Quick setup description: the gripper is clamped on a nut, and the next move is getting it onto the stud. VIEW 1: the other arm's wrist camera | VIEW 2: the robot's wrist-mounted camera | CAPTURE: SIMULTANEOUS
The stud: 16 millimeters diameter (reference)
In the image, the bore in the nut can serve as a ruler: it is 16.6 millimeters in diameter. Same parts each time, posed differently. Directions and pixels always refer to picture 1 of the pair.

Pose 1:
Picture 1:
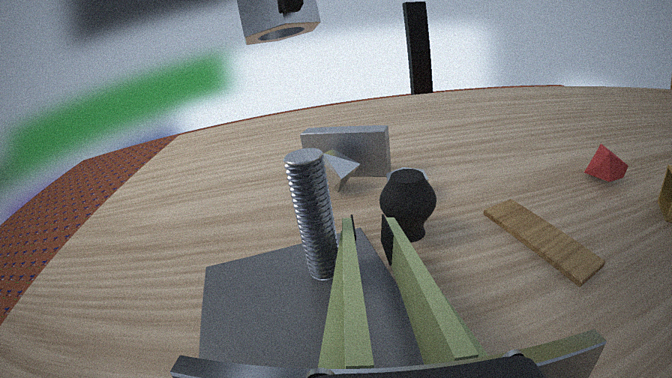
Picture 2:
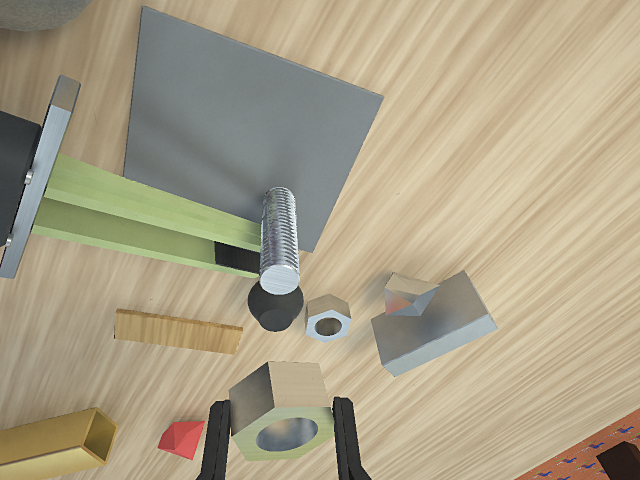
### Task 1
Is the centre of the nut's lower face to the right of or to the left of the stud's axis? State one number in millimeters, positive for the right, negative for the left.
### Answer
0.1
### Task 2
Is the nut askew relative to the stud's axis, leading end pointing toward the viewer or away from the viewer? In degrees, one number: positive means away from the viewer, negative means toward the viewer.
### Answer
-8
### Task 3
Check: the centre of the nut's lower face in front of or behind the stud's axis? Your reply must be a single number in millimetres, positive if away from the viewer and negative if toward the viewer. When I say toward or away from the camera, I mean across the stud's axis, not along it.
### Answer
-0.1
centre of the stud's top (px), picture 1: (302, 154)
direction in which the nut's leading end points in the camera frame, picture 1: [0.20, 0.92, 0.33]

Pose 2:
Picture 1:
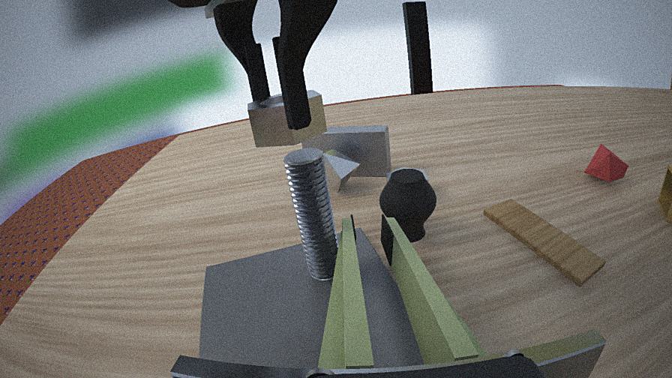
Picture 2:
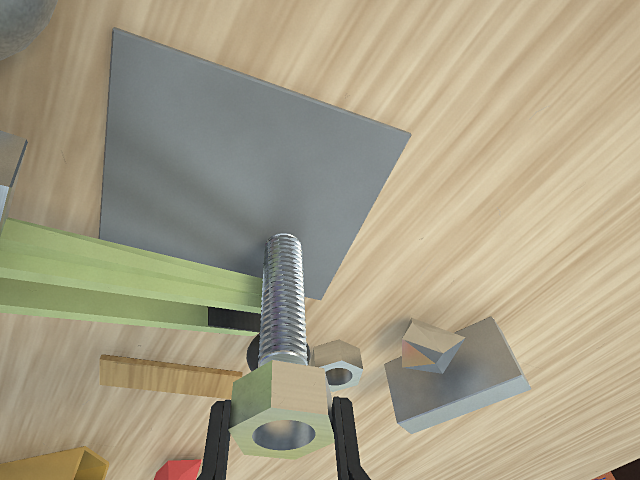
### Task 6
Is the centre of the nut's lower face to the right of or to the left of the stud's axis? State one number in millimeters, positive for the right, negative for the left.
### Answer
-3.5
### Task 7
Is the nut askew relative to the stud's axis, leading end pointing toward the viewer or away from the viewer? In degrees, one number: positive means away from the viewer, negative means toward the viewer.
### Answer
0
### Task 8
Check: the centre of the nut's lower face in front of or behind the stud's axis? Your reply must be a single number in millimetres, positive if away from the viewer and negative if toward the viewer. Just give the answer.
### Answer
-1.1
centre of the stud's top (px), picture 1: (302, 154)
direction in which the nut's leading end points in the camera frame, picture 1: [0.14, 0.88, 0.45]

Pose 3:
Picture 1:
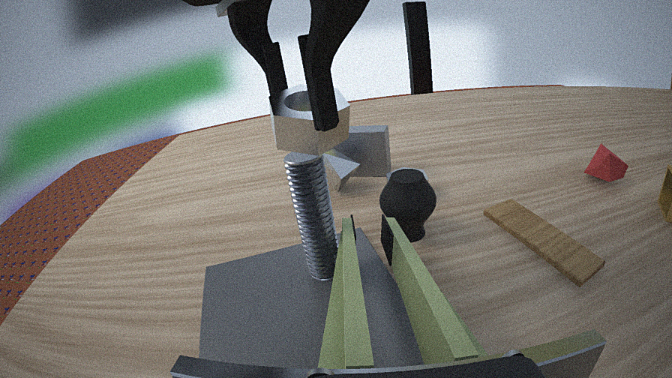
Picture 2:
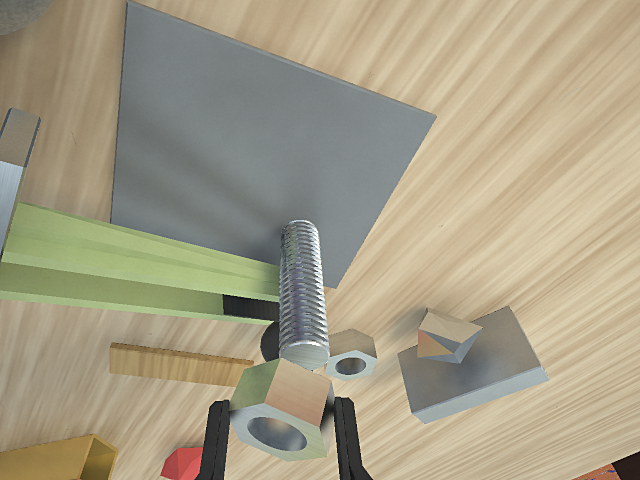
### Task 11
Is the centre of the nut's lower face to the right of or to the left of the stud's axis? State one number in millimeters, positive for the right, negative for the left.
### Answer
3.7
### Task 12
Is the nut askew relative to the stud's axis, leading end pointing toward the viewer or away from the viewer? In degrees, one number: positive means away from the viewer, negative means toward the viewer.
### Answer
16
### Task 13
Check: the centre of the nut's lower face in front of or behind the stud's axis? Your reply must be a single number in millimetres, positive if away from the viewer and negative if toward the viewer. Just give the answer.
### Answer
-2.6
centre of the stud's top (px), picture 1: (302, 154)
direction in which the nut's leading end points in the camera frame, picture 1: [-0.02, 0.74, 0.67]

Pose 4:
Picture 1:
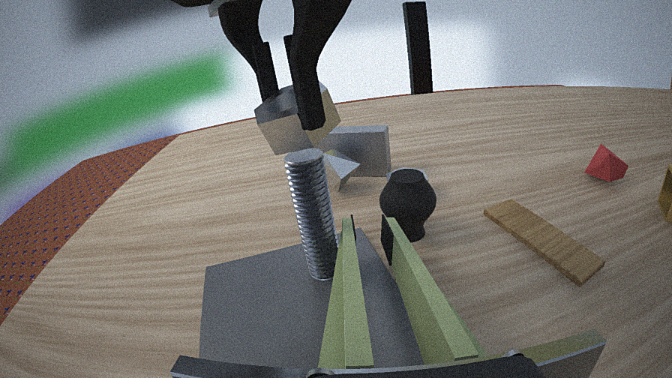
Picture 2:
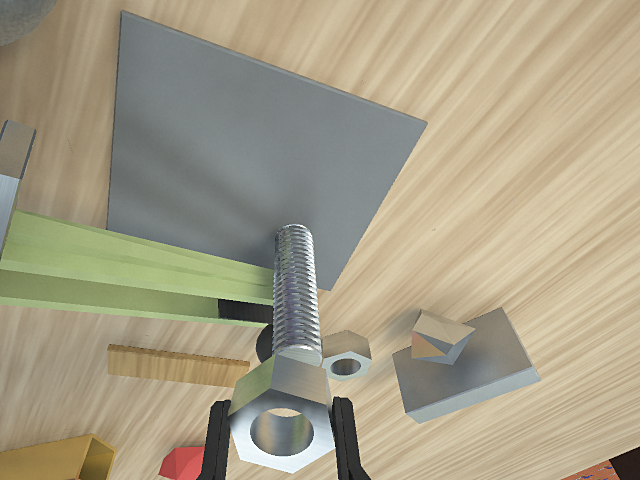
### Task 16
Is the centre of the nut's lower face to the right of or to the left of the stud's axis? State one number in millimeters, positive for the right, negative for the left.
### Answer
2.1
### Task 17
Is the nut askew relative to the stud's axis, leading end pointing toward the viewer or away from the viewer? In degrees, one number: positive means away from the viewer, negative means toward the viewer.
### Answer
12
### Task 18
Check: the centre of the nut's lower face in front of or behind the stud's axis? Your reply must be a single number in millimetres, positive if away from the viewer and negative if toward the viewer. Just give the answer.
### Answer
-2.8
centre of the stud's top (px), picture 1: (302, 154)
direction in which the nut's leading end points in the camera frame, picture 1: [0.35, 0.69, 0.63]

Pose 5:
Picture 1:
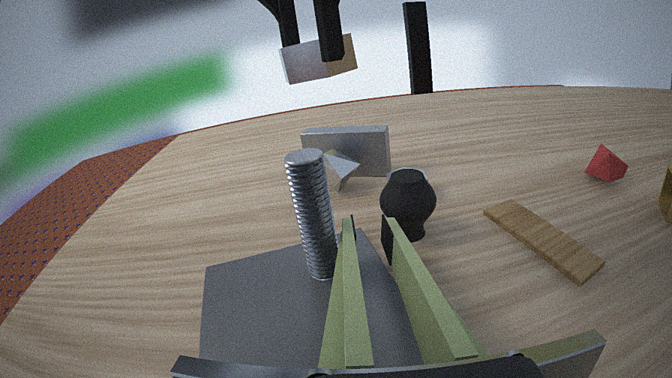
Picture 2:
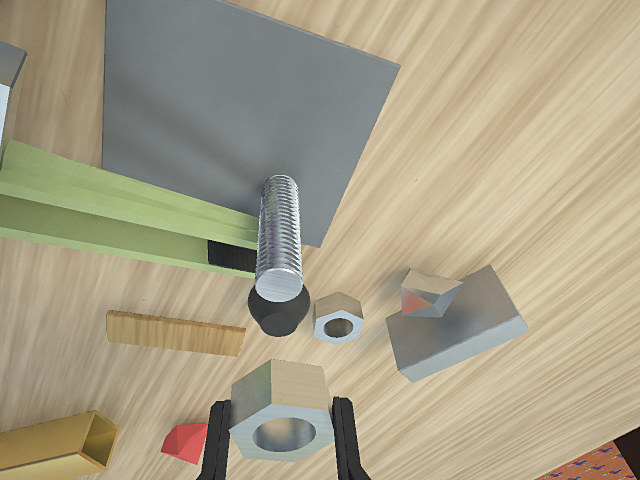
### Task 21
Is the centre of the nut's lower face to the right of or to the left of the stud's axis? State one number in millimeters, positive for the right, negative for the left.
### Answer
11.7
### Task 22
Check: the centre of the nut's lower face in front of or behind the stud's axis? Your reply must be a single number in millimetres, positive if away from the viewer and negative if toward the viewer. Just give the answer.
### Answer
7.1
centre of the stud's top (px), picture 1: (302, 154)
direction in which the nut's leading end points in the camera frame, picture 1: [0.21, 0.87, 0.45]

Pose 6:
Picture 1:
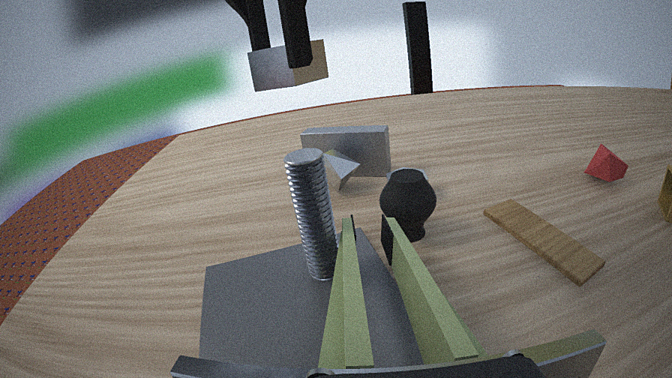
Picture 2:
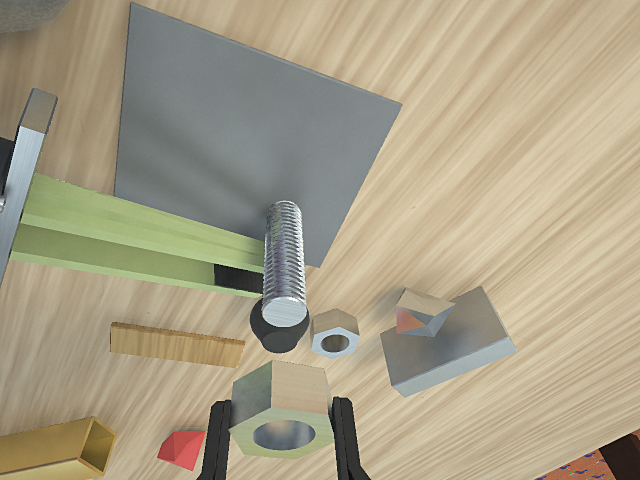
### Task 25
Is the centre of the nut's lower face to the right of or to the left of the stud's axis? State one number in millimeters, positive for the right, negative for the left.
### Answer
0.0
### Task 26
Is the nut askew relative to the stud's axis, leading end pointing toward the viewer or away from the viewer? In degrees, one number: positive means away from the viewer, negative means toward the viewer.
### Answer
0
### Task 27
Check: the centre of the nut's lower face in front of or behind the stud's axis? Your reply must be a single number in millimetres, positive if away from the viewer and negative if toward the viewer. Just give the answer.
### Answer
0.0
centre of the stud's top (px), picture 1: (302, 154)
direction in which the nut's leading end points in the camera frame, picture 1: [0.14, 0.88, 0.45]
